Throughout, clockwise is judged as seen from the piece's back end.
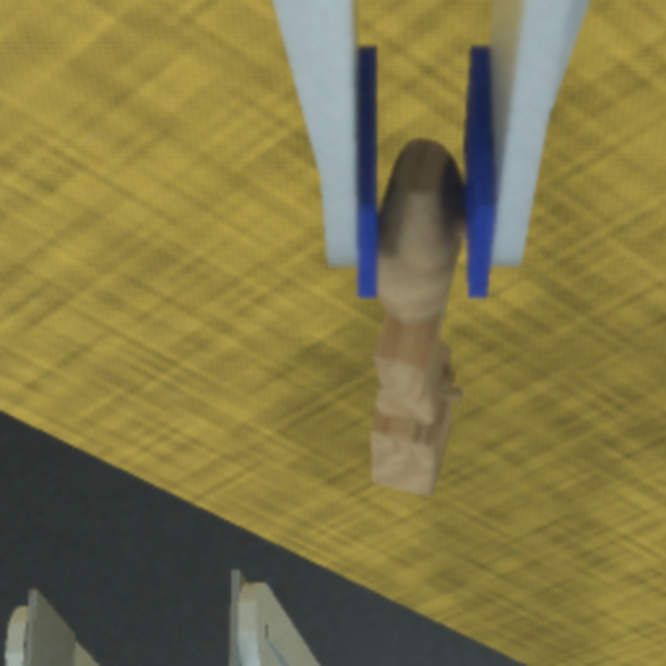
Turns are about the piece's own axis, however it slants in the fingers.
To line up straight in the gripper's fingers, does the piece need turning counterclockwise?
Yes
